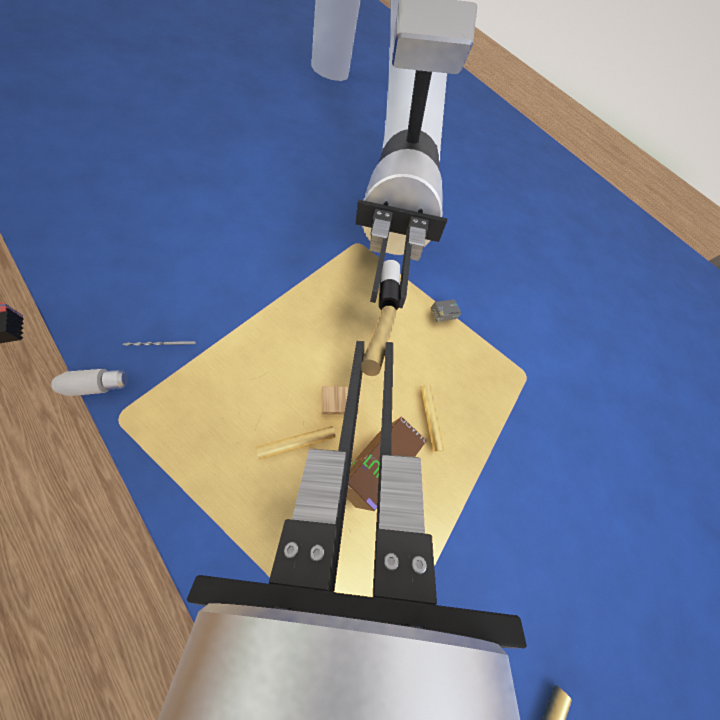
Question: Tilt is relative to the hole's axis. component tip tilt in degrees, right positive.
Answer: 7

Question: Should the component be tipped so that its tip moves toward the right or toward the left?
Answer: Its tip should move toward the left.

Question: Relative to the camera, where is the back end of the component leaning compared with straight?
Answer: Toward the camera

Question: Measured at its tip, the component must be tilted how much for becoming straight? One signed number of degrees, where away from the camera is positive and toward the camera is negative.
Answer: -19°

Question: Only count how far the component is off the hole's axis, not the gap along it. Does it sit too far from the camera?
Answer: No.
